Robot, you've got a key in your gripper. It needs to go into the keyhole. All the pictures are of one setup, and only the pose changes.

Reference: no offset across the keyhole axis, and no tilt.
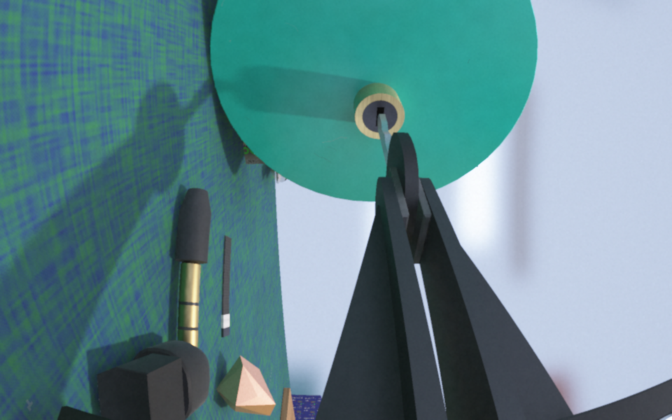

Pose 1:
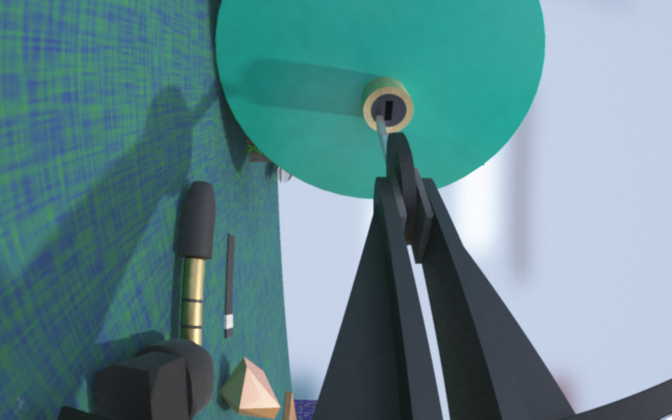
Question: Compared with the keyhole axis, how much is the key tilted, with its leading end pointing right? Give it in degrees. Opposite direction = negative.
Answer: -1

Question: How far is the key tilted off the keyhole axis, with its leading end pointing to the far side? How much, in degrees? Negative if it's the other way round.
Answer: 0

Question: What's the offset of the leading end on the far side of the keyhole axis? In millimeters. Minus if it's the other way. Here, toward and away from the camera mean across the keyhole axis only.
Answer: 2.2

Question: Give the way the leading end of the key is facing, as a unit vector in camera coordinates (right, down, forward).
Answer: [-0.02, -0.61, 0.79]

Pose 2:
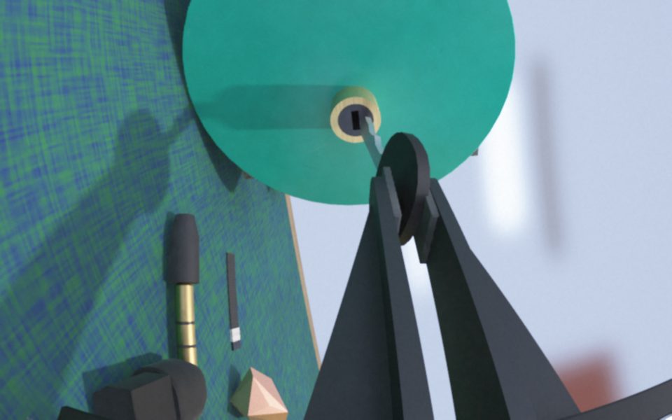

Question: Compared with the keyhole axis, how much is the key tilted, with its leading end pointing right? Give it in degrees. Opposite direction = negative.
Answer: -7

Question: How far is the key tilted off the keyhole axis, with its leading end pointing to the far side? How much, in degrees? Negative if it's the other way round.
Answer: 0

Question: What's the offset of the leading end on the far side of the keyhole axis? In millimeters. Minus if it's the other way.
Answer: 0.7

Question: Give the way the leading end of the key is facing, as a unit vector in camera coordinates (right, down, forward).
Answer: [-0.13, -0.60, 0.79]
